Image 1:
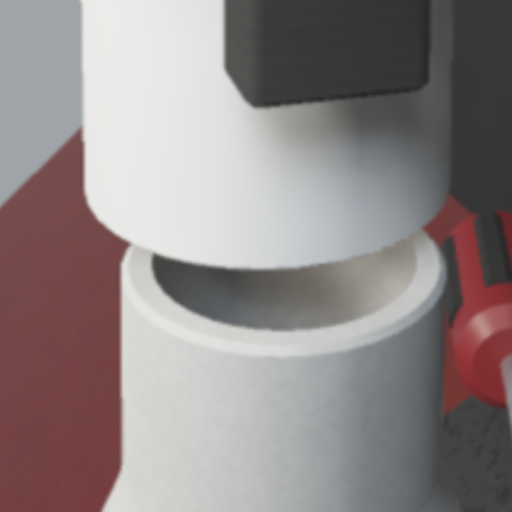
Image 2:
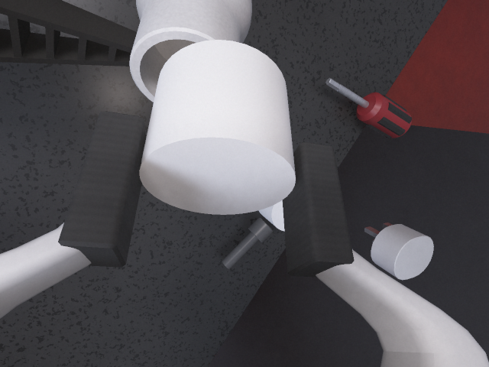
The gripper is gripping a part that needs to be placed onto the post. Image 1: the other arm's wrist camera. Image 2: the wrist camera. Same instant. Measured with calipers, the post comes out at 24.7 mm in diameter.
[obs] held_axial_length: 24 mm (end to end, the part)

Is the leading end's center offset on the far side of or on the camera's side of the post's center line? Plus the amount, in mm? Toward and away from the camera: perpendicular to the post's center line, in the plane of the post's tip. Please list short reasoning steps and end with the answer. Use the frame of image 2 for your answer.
Image 2: leading end at [223, 97], post at [185, 79]
Image 1: leading end at [268, 178], post at [284, 257]
Let g be the gap along the axis, d the offset away from image 2's camera, and s the offset to the right in image 2
s ≈ 8.9 mm
In image 2 it looks 2.0 mm out along the axis: 0.67 g + 0.74 d - 0.07 s = 2.0
In image 1 it looks -1.4 mm across the axis (right is positive): 0.95 d - 0.32 s = -1.4
Solving: g = 2.2 mm, d = 1.5 mm
Answer: far side, 1.5 mm
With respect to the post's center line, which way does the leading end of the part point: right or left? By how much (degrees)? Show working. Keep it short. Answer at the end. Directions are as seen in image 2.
Leading end at [223, 97]
20 mm back along its center line: [219, 169]
If it were straight, that would be at [219, 169]
The difference has a component of 0.0 px right
At about 4.94 px/mm, that's 0.0 / 4.94 = 0.0 mm
Its tail end leans asin(0.0 / 20) = 0° that way
Answer: 0°
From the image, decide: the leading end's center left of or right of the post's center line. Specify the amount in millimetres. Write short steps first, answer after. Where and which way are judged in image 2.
Leading end at [223, 97], post at [185, 79]
Gap along the axis ≈ 2.1 mm
Pushed straight on, it lands at [223, 90]
Its miss has a component of 38.5 px right
Scale that way ≈ 4.32 px/mm
Offset = 38.5 / 4.32 = 8.9 mm
Answer: right, 8.9 mm
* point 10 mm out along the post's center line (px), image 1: [285, 132]
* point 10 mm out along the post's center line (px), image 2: [181, 112]
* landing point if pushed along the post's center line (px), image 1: [268, 203]
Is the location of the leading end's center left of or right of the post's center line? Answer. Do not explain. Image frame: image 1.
left
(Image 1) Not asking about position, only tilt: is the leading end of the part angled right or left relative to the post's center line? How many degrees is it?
0°
